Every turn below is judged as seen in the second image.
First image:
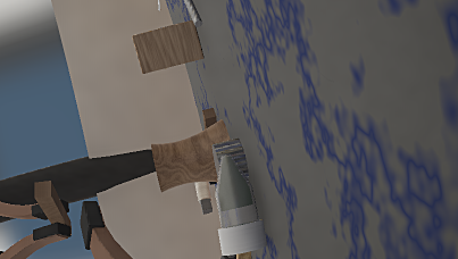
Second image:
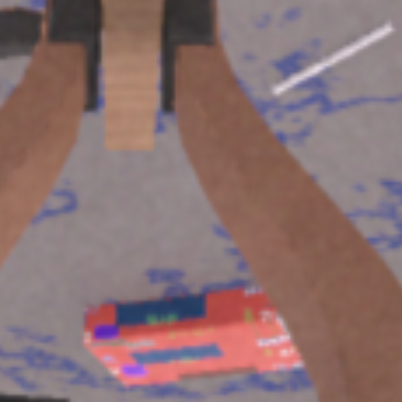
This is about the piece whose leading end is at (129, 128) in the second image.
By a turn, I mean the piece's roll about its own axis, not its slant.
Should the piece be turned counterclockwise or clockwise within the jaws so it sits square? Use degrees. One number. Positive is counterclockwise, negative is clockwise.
-2

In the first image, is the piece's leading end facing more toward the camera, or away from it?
Toward

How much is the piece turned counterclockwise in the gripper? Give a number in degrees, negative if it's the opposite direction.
2
